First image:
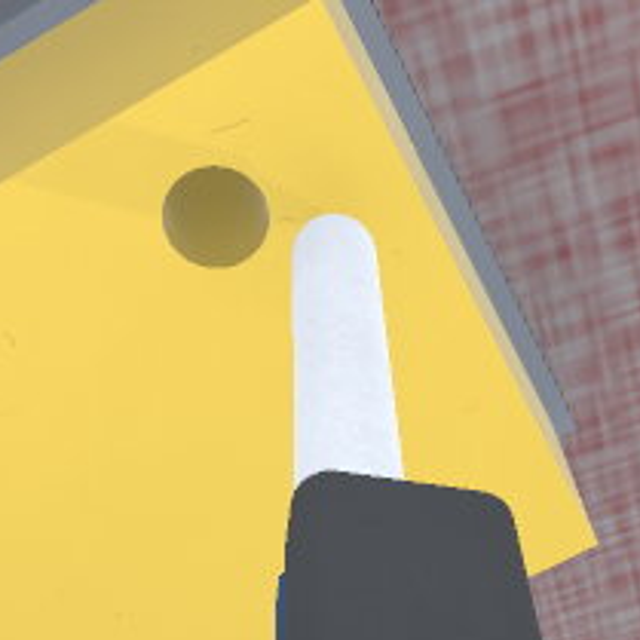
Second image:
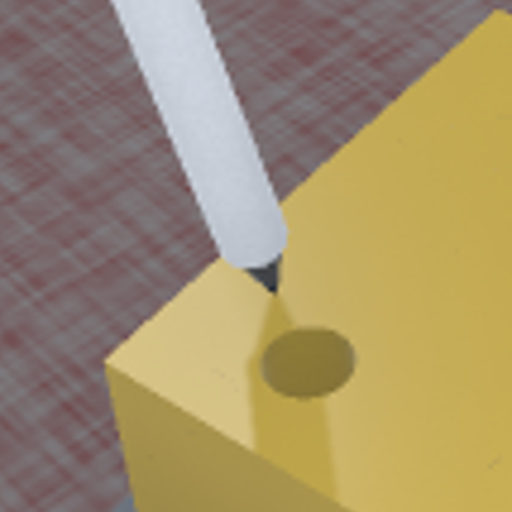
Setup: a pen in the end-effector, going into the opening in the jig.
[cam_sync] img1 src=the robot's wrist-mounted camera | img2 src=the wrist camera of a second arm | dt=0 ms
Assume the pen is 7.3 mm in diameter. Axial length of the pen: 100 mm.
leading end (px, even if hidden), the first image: (332, 221)
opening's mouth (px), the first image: (216, 218)
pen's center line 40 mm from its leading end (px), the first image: (344, 401)
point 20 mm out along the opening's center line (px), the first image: (238, 339)
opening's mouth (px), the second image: (308, 362)
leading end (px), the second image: (274, 291)
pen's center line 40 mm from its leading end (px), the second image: (175, 49)
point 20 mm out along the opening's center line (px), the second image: (286, 218)
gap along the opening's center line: 0.2 mm
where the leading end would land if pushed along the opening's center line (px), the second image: (274, 292)
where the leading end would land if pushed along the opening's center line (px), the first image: (331, 220)
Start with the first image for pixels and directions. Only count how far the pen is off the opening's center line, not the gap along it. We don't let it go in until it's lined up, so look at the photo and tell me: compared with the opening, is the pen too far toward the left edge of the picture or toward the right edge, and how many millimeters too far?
Toward the right edge, 10.4 mm
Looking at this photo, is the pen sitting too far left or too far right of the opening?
It's sitting too far right.
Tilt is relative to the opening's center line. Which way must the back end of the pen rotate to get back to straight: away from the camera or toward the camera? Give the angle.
Away from the camera, 11°
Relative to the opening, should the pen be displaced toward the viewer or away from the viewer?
Toward the viewer
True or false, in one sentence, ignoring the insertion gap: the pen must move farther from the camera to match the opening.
False, it must not move farther from the camera.
